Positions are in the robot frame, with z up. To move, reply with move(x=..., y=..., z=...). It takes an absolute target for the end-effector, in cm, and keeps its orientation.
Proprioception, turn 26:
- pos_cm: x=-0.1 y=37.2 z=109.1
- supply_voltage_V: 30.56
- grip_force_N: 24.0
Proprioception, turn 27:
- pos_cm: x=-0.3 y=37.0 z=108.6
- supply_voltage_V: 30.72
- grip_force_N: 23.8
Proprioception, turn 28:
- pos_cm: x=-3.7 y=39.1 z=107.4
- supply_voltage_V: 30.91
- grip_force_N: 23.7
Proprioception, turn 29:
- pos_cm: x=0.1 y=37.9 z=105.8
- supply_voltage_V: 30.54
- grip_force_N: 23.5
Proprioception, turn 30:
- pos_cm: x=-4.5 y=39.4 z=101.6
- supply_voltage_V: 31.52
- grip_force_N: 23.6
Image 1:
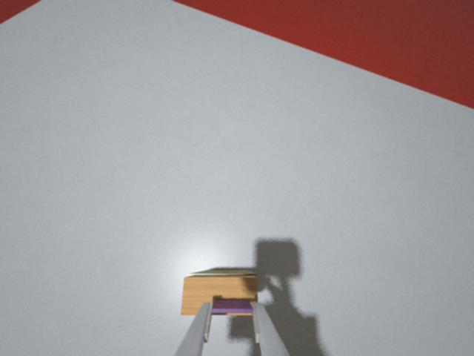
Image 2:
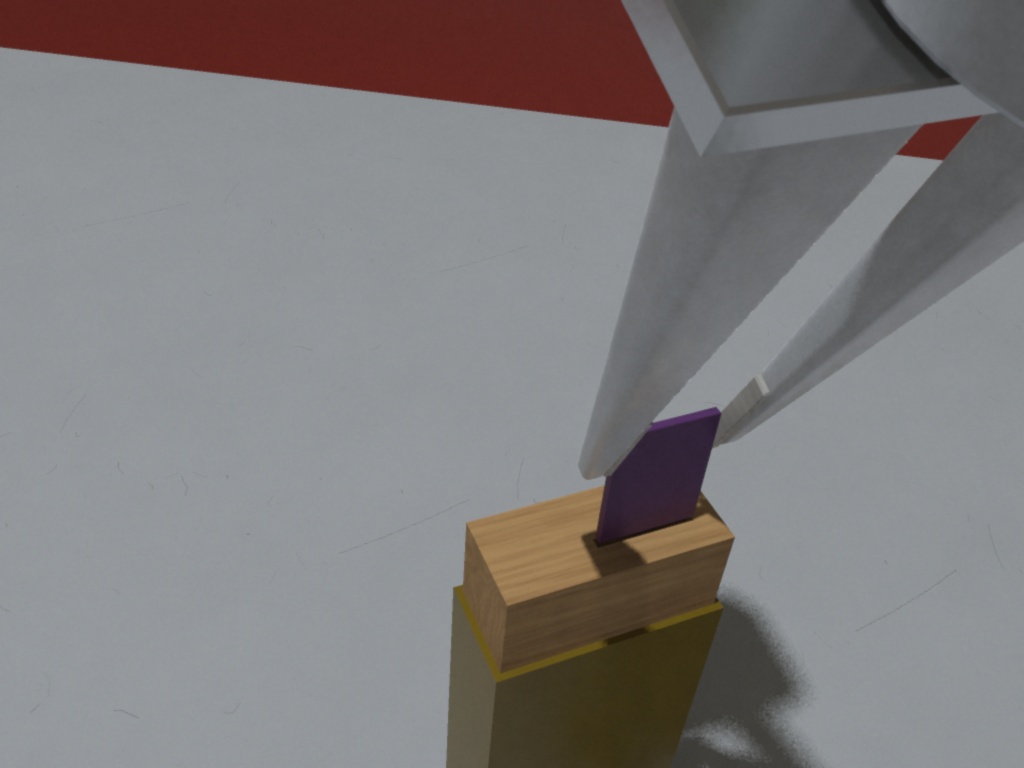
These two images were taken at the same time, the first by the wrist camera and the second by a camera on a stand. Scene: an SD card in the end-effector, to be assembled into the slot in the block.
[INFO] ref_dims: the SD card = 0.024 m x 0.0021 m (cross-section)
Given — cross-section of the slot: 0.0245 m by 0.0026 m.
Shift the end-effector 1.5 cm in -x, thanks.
move(x=-6.0, y=39.4, z=101.6)

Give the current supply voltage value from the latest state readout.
31.52 V
